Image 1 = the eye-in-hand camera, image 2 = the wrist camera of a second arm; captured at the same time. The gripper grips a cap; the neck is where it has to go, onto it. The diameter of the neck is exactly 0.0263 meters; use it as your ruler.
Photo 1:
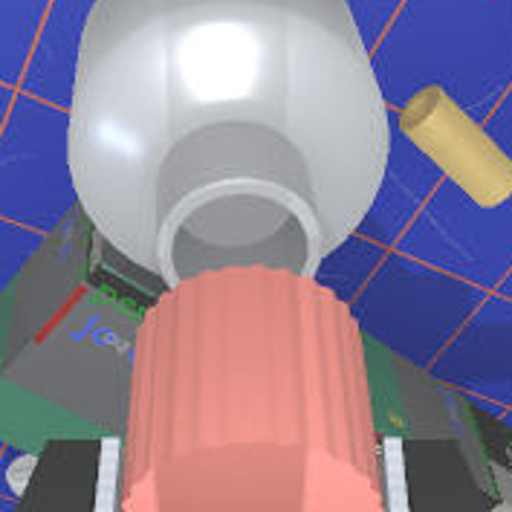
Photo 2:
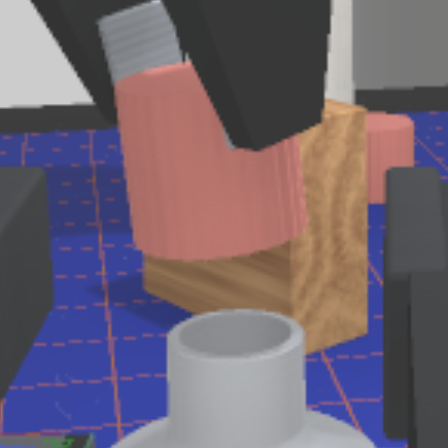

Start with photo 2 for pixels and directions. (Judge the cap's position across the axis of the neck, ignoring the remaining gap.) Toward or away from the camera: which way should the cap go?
Away from the camera
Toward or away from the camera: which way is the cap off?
Toward the camera
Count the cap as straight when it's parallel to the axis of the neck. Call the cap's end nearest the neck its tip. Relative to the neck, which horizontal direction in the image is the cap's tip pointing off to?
Right
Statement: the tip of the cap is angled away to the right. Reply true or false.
true
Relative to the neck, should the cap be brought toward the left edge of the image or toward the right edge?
It should be brought toward the right edge.
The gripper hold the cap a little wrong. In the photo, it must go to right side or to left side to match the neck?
Right side
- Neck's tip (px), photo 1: (240, 253)
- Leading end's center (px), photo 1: (248, 352)
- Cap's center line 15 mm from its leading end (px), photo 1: (250, 432)
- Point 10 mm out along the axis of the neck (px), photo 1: (244, 292)
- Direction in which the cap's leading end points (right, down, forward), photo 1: [-0.02, -0.74, 0.68]
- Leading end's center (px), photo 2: (221, 231)
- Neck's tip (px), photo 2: (235, 333)
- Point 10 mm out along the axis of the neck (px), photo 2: (234, 283)
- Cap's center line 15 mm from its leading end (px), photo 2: (212, 154)
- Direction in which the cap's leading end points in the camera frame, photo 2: [0.08, 0.97, 0.21]
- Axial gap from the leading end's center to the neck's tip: 20.7 mm
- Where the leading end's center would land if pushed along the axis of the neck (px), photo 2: (224, 336)
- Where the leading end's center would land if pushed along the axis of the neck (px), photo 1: (239, 266)
